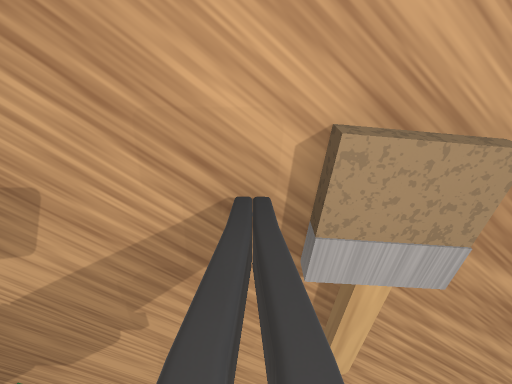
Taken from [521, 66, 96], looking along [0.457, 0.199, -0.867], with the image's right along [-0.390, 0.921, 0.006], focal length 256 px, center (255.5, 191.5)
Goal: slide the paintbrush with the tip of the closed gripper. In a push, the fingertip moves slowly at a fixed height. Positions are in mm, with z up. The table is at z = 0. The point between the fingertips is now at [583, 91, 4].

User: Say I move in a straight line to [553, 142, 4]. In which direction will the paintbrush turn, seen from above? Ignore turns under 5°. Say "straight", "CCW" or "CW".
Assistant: CW
